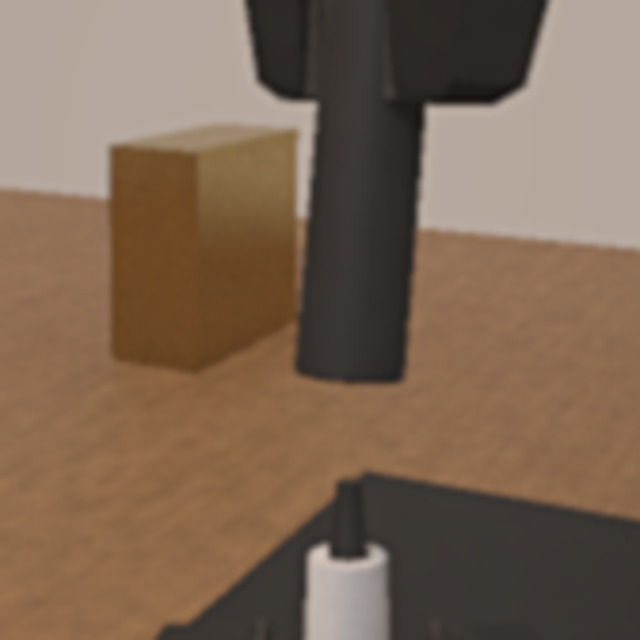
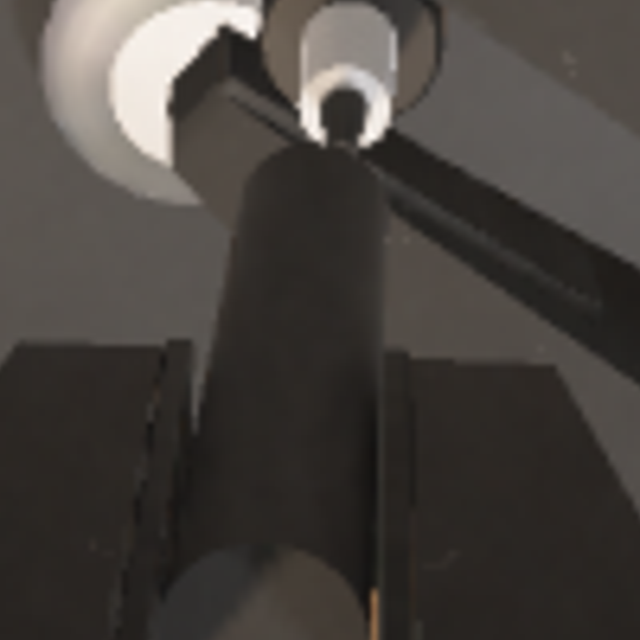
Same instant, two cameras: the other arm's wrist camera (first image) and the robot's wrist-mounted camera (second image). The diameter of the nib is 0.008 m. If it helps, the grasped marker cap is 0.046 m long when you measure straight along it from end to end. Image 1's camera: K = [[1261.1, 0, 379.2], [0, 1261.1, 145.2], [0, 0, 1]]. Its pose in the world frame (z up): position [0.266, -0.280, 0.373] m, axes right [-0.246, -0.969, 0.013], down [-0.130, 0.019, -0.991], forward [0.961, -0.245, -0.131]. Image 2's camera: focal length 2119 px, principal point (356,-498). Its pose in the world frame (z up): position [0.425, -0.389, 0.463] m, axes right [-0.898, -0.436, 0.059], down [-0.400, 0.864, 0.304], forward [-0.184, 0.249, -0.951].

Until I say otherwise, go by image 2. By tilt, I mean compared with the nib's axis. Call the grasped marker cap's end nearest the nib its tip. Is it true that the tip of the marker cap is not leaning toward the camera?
Yes
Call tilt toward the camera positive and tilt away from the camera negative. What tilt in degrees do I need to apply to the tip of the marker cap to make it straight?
+5.4°
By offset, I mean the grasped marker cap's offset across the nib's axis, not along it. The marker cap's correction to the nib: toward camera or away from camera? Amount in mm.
Away from camera, 1.0 mm.
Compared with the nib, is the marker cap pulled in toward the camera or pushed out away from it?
Pulled in
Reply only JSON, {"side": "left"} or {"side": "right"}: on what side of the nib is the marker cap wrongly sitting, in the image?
{"side": "left"}
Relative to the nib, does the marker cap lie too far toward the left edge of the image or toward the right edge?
It lies too far toward the left edge.
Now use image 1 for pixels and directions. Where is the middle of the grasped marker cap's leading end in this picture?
(349,377)
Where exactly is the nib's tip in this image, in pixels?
(348,481)
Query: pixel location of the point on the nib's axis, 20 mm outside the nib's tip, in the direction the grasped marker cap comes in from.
(350,268)
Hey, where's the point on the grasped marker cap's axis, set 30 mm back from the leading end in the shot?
(375,63)
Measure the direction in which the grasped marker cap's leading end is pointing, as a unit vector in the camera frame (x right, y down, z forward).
[-0.08, 1.00, -0.05]
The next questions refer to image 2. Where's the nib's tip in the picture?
(340,155)
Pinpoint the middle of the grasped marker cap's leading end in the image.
(314,211)
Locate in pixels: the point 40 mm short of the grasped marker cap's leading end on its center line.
(271,570)
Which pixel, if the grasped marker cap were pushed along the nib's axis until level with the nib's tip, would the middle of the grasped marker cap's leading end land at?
(321,141)
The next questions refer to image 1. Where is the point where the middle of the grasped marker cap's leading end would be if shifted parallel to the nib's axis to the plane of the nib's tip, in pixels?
(348,476)
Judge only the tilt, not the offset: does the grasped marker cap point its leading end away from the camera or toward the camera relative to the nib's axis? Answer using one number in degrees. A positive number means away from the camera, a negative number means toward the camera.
-3.4
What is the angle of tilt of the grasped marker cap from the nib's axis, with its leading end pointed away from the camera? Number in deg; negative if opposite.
-3.4
